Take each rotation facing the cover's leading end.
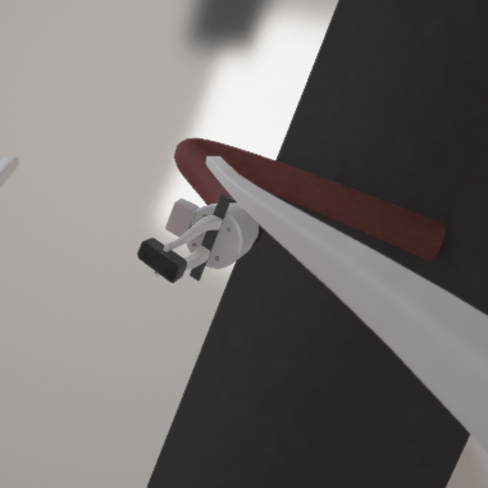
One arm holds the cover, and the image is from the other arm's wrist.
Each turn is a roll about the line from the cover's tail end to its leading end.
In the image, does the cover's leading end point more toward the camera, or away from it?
toward

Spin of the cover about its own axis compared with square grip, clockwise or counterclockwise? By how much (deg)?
2° clockwise
